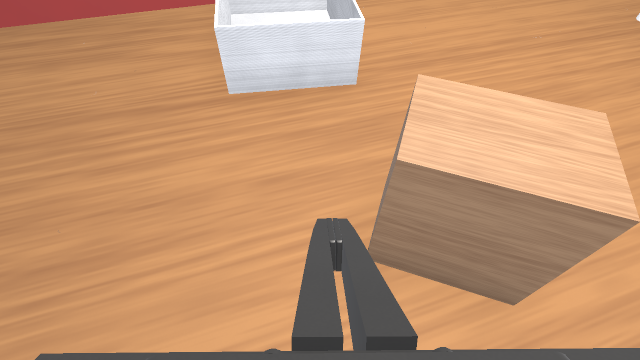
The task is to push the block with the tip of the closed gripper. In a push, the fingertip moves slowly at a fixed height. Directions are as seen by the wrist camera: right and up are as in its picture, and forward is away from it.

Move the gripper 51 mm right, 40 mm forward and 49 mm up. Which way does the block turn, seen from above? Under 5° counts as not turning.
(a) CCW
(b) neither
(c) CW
c

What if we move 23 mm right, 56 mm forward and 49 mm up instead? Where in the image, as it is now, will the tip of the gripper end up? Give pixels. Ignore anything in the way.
(366, 136)

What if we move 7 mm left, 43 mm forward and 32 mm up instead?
(317, 164)

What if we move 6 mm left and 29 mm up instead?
(318, 166)

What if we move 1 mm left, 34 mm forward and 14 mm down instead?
(328, 248)

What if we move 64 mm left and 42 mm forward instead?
(216, 219)

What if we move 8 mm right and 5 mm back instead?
(351, 232)

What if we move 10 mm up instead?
(331, 208)
